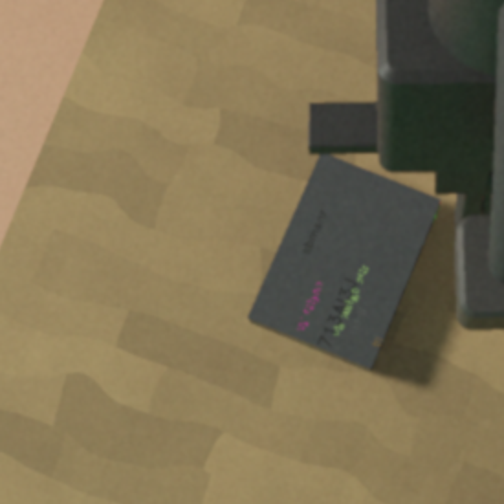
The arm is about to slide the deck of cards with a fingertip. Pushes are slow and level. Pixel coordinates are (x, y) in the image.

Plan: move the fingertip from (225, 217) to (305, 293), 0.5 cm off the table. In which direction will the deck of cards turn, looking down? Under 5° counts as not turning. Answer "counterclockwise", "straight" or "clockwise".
counterclockwise
